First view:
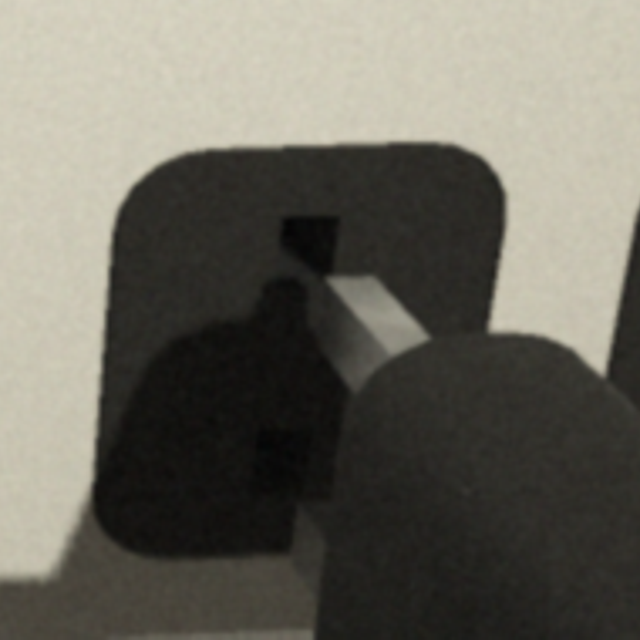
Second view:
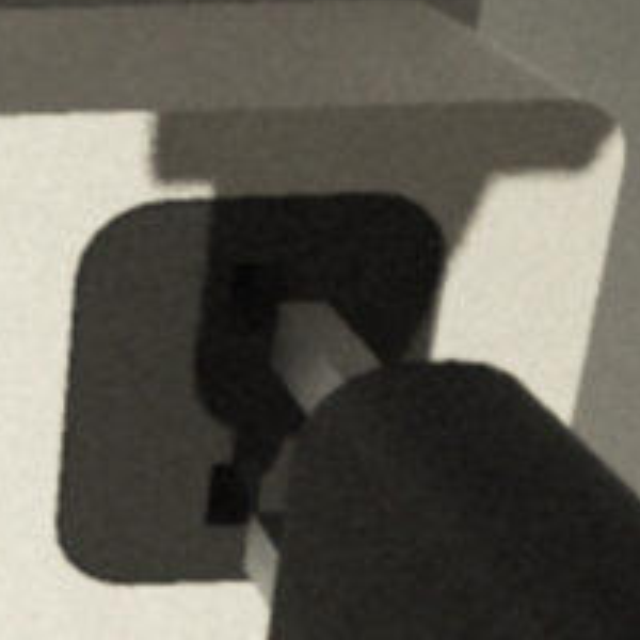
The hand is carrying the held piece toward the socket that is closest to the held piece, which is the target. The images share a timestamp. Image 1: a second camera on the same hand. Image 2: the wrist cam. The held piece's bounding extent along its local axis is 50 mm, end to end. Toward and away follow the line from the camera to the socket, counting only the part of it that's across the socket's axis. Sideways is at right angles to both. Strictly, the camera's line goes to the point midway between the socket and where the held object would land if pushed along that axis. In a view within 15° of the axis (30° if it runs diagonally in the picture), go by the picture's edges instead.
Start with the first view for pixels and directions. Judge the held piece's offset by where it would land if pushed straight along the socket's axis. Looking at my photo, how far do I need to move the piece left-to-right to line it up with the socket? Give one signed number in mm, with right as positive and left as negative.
+0.6 mm

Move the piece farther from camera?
No

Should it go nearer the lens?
Yes

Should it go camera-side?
Yes.
